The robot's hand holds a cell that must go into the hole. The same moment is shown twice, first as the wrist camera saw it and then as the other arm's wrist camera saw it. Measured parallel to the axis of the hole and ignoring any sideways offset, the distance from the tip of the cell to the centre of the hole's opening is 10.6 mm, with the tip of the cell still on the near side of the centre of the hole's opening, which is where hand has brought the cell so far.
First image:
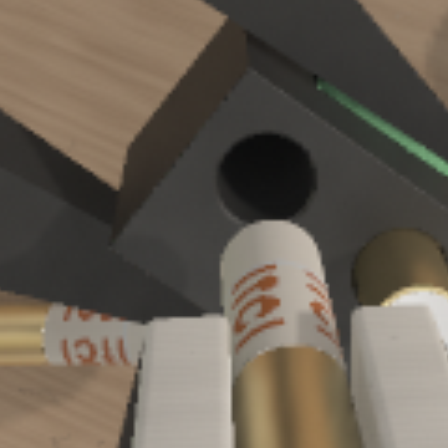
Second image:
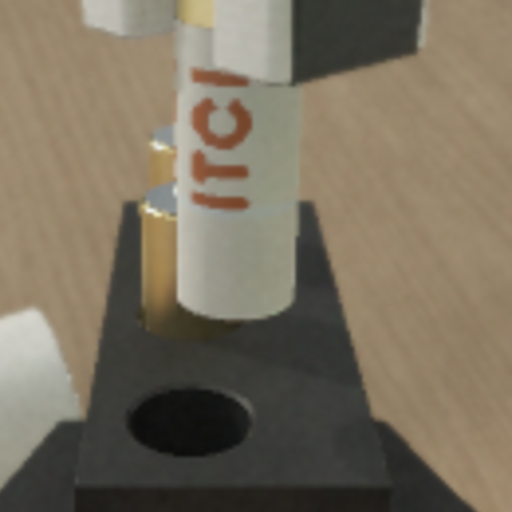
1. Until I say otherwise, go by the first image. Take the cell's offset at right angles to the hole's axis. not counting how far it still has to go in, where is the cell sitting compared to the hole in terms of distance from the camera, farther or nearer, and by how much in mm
farther, 5.0 mm
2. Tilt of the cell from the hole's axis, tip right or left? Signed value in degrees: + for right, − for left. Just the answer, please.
-1.2
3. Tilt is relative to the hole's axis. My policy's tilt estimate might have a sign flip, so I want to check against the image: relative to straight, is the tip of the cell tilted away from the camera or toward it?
The tip is tilted toward the camera.
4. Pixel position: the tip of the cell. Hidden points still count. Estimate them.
(270, 264)
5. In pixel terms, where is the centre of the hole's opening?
(265, 181)
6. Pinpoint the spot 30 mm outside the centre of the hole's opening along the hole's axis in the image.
(279, 307)
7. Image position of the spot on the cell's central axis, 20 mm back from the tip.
(285, 367)
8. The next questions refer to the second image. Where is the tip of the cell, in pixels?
(235, 297)
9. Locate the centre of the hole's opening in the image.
(190, 417)
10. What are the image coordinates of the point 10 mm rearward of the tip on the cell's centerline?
(237, 192)
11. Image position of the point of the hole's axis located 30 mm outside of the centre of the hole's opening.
(189, 98)
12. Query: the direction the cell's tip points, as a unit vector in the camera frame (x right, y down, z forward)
[-0.01, 0.94, 0.34]
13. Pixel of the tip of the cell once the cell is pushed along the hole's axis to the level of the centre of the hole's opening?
(233, 398)
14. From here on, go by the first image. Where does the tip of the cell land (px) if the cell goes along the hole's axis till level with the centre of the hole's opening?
(266, 223)
